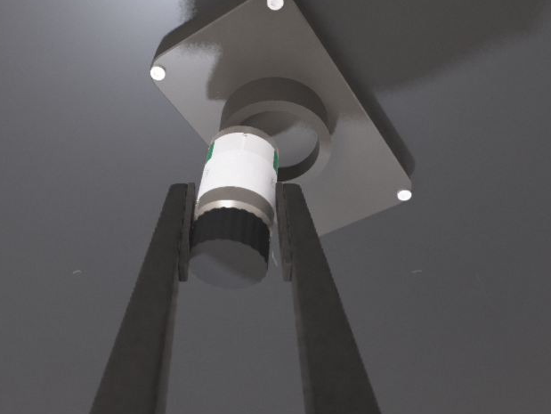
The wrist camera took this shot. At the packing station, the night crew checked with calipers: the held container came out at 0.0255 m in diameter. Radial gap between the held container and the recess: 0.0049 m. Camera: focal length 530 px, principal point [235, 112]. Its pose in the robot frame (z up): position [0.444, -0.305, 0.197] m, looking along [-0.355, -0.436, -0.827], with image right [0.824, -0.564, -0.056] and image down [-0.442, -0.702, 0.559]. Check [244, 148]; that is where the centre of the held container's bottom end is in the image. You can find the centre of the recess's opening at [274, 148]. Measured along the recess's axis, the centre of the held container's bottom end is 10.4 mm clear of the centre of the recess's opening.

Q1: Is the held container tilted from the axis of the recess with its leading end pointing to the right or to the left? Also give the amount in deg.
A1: right, 3 degrees
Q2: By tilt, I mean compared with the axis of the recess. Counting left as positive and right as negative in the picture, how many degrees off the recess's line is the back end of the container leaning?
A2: 3°
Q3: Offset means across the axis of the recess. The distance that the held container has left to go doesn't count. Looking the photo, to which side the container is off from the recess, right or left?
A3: Left
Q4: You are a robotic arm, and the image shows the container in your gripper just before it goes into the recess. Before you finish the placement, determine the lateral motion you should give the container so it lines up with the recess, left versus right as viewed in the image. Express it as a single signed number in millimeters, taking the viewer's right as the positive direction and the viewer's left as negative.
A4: +11.3 mm
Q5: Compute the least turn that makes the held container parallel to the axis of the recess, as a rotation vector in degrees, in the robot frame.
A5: [-2, 5, 0]
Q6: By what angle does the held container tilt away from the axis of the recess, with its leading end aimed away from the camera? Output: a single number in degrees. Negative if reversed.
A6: -5
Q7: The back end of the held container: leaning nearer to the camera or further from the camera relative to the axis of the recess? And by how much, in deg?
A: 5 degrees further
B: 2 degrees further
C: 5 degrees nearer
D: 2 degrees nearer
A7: A
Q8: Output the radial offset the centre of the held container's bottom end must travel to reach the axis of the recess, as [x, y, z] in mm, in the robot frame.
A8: [5.2, -12.4, 0.0]
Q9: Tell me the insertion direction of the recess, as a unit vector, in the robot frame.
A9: [0.00, 0.00, -1.00]
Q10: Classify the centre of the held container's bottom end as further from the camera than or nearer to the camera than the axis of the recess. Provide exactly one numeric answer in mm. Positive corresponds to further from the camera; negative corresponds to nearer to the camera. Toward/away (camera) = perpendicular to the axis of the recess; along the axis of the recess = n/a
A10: -7.3
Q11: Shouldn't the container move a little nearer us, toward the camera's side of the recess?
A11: No
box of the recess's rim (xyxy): [229, 110, 319, 182]
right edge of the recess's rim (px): [319, 149]
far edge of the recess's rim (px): [272, 182]
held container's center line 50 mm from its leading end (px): [227, 262]
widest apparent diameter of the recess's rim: 90 px
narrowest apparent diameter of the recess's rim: 71 px
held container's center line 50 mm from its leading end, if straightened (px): [237, 254]
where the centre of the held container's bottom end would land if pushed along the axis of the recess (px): [245, 132]
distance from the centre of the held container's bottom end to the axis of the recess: 13.5 mm
